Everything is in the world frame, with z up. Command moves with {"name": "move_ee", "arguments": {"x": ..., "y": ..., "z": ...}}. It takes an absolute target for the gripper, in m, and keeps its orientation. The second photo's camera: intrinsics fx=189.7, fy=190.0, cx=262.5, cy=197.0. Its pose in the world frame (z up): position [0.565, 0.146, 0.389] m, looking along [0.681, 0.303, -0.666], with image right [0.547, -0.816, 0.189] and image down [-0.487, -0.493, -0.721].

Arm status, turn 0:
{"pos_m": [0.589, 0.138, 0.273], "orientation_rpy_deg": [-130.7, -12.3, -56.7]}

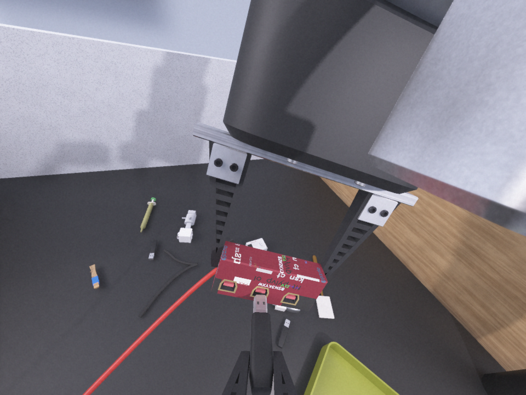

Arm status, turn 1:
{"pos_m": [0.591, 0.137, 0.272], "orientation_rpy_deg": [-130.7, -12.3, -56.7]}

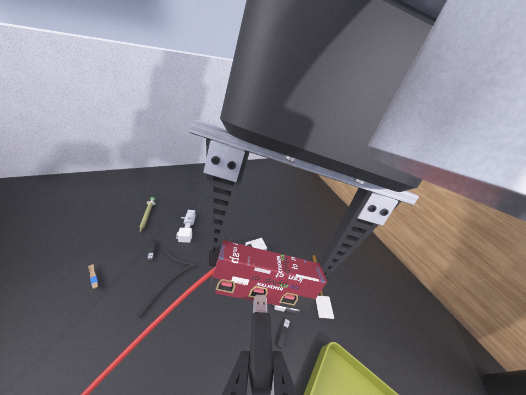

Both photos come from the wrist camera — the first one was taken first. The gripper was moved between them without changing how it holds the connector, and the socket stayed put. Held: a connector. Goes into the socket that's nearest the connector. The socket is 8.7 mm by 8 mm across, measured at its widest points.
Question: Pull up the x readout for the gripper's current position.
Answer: 0.591 m

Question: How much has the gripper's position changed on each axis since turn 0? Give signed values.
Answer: [0.002, -0.001, -0.001]
